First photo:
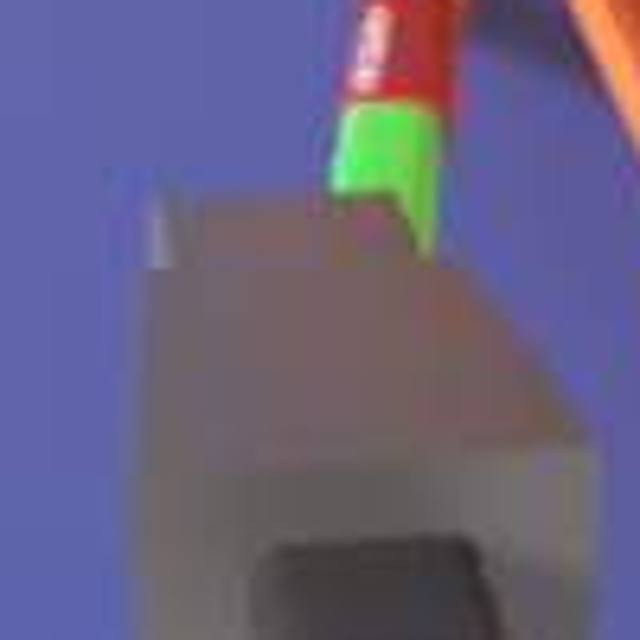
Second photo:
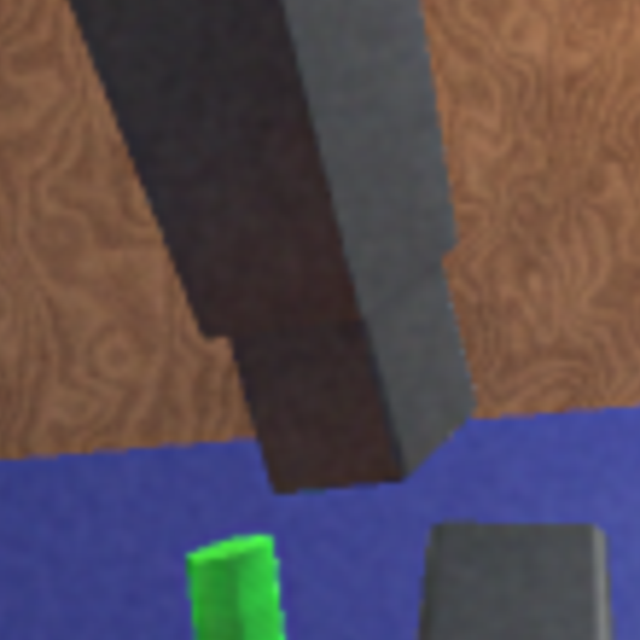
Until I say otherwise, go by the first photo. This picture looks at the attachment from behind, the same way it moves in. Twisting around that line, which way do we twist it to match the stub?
Clockwise.
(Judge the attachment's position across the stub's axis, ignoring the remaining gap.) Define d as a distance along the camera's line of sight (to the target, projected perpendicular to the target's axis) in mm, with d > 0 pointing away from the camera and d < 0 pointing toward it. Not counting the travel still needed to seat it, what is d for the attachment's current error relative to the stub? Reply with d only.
-10.6
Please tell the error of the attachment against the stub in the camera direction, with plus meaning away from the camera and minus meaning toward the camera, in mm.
-10.6 mm
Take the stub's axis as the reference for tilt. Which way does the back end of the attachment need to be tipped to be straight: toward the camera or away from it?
The back end needs to be tipped toward the camera.
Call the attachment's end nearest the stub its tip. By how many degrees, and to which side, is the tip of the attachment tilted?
12° to the left
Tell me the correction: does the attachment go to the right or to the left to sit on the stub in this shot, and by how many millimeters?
To the right, 6.8 millimeters
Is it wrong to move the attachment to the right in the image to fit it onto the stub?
No
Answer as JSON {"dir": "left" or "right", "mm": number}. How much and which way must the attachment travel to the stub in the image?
{"dir": "right", "mm": 6.8}
